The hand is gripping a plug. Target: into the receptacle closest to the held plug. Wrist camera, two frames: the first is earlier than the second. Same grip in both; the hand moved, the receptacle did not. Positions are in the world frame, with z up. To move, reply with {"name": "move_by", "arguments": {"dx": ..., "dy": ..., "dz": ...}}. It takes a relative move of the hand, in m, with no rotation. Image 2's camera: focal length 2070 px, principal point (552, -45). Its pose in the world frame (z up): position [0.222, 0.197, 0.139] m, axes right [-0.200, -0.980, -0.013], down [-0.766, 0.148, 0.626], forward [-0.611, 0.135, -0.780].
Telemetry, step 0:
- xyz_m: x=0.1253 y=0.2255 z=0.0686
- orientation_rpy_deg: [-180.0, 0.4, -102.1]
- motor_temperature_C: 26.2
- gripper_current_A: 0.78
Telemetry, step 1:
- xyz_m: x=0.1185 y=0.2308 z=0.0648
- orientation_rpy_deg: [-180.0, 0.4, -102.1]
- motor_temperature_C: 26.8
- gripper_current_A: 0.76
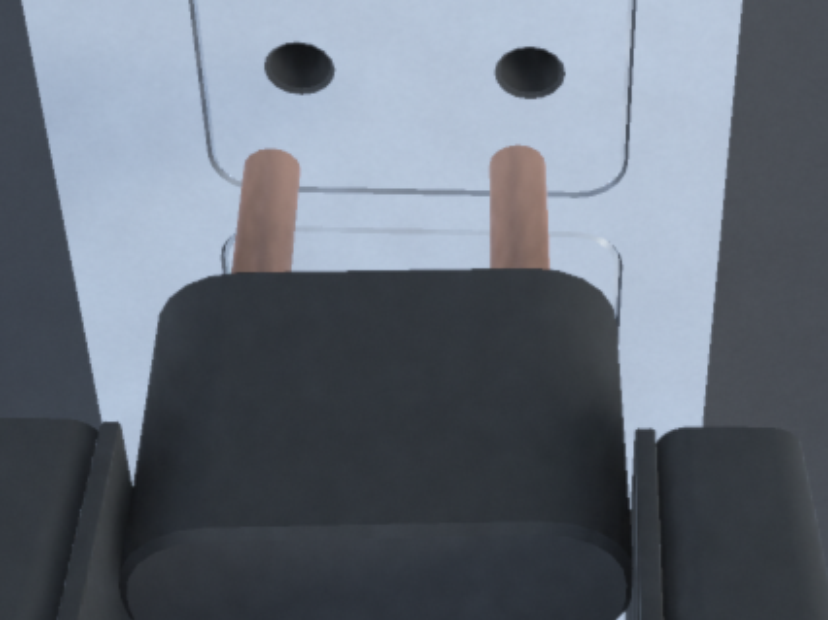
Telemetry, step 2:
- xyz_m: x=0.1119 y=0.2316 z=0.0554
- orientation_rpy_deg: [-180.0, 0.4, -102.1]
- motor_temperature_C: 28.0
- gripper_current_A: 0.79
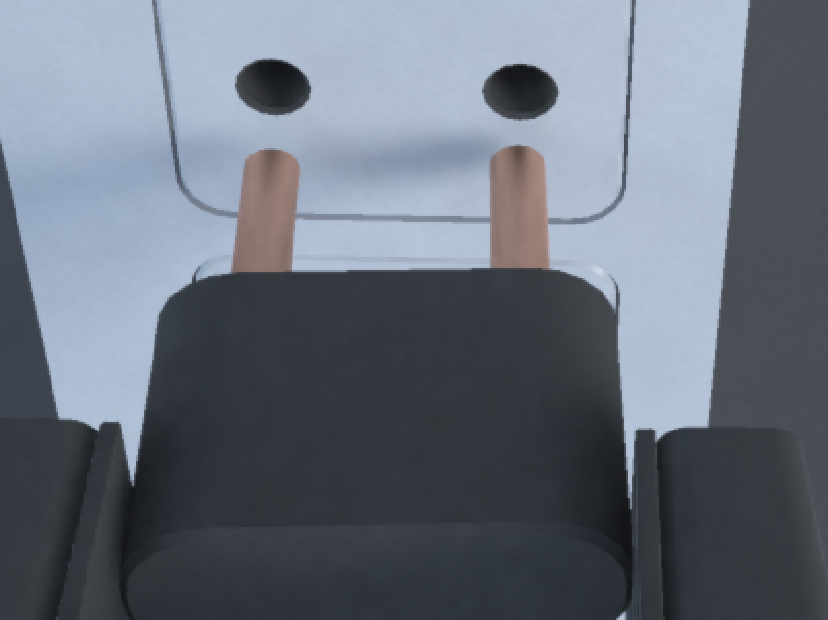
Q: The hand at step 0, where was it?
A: x=0.1253 y=0.2255 z=0.0686

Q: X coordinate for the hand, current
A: 0.1119 m

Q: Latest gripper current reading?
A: 0.79 A
